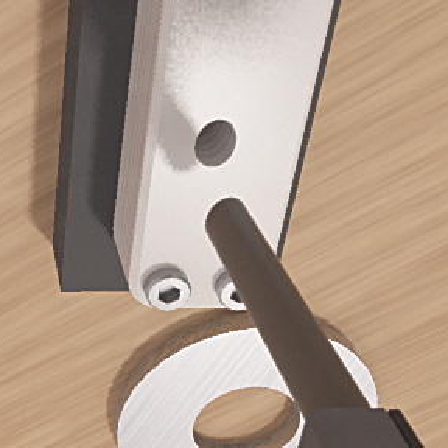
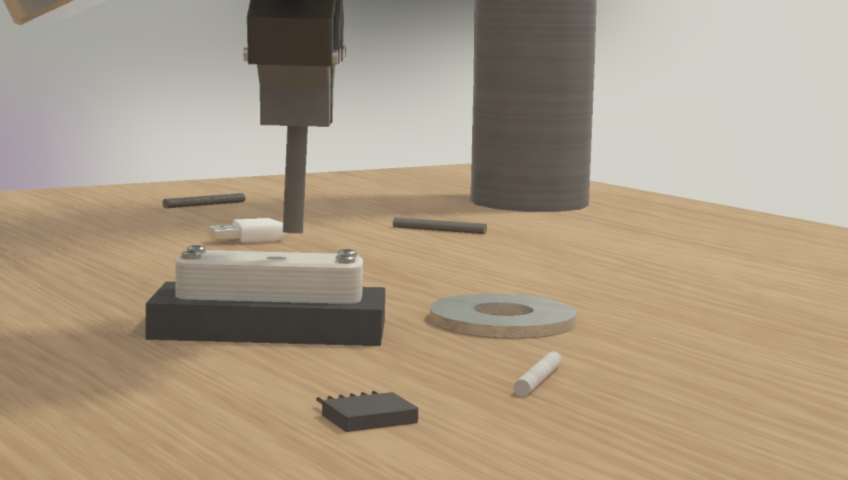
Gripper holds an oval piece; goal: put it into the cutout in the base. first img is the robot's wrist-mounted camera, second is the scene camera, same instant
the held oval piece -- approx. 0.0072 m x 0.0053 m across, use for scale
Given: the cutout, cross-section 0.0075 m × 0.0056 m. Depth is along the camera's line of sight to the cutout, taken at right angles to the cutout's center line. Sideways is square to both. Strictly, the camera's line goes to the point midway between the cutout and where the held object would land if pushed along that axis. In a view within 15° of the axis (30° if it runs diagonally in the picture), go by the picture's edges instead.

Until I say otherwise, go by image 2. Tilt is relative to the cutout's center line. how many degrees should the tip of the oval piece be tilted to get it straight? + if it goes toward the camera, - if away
-2°

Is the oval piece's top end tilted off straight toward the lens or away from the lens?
Away from the lens, 2 degrees.

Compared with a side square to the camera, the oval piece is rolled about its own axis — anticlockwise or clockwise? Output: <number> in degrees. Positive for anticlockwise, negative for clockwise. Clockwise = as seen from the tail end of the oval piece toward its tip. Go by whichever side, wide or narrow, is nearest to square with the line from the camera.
-5

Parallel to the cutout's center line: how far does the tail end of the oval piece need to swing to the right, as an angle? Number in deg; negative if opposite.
-2

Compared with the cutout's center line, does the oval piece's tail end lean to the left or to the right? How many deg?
2 degrees right

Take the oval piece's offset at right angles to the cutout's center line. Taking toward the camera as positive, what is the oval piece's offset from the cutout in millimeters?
1 mm

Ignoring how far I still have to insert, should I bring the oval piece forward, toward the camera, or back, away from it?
I should bring it back.
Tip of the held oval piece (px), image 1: (225, 220)
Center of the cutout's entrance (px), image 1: (215, 143)
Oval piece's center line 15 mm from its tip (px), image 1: (275, 307)
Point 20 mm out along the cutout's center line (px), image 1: (272, 237)
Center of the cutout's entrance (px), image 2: (276, 257)
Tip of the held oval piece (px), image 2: (292, 232)
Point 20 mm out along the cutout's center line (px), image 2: (276, 200)
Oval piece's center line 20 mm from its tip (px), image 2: (295, 174)
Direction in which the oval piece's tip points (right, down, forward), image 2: [-0.06, 0.99, 0.13]
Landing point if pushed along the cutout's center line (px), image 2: (292, 258)
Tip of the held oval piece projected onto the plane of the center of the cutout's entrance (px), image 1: (204, 179)
